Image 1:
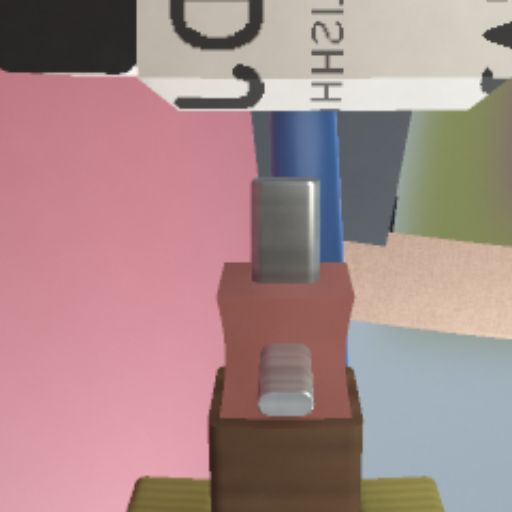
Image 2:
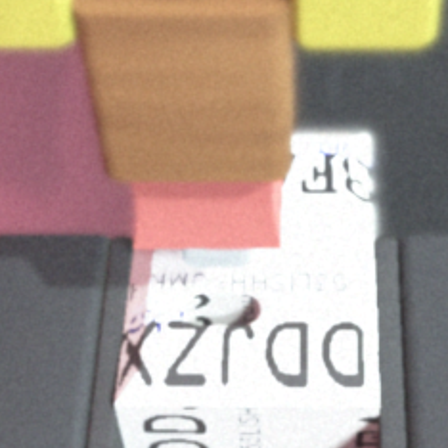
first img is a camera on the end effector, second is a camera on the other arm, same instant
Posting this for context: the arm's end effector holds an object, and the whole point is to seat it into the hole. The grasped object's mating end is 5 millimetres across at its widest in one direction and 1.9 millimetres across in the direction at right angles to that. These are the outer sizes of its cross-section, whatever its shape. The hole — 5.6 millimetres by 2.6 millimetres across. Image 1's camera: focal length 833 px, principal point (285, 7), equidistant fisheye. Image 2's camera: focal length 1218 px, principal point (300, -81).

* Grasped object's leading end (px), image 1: (285, 179)
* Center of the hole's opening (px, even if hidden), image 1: (285, 83)
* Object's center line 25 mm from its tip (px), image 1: (285, 481)
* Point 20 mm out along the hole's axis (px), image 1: (285, 349)
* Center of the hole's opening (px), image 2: (222, 307)
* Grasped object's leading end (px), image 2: (217, 257)
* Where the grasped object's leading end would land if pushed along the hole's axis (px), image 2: (222, 307)
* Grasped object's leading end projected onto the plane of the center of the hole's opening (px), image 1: (285, 83)
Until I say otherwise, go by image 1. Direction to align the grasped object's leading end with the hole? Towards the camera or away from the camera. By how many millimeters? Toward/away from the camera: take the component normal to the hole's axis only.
0.0 mm
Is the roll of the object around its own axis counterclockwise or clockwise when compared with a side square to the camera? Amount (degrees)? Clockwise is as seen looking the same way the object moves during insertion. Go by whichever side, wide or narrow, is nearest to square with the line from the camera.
0°
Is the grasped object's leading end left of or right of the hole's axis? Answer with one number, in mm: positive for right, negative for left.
0.0
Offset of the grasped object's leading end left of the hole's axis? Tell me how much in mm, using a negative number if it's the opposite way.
0.0
